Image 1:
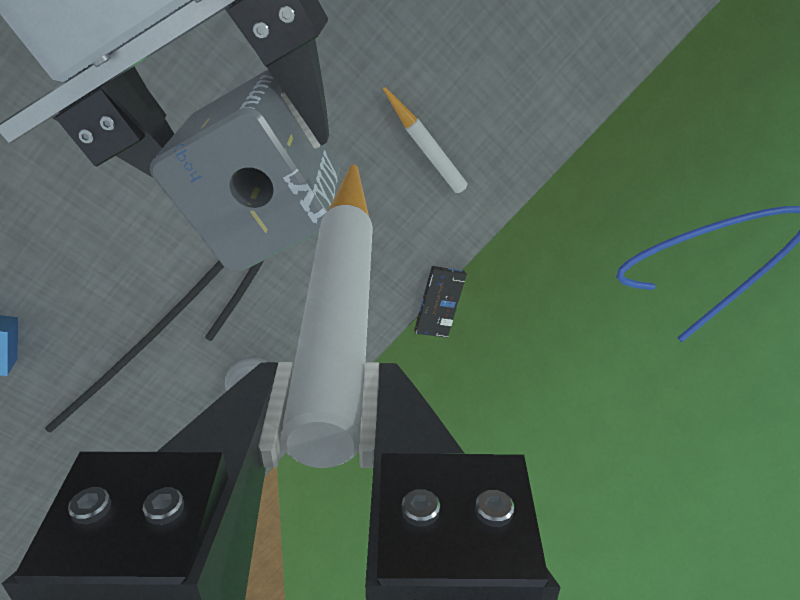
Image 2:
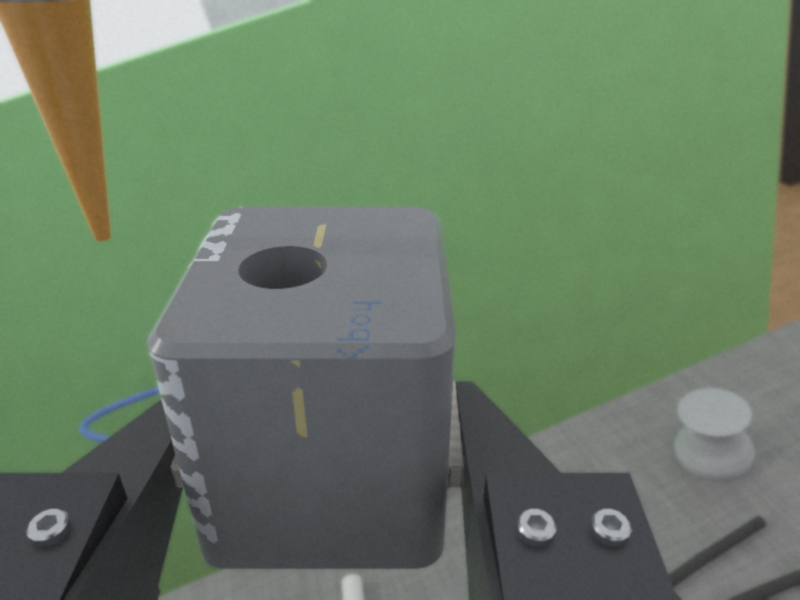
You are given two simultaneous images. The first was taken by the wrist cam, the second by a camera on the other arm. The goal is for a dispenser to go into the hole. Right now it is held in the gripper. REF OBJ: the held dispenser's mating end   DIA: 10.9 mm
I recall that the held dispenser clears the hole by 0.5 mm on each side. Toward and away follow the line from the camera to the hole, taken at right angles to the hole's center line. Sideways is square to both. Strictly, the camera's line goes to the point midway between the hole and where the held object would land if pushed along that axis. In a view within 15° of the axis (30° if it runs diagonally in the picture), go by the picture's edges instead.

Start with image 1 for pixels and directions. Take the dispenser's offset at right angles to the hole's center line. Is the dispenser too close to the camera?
Yes.
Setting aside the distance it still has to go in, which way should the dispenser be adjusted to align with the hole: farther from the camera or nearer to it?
Farther
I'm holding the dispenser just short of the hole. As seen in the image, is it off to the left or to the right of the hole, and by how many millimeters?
To the right, 24.2 mm
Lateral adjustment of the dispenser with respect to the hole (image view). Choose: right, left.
Left
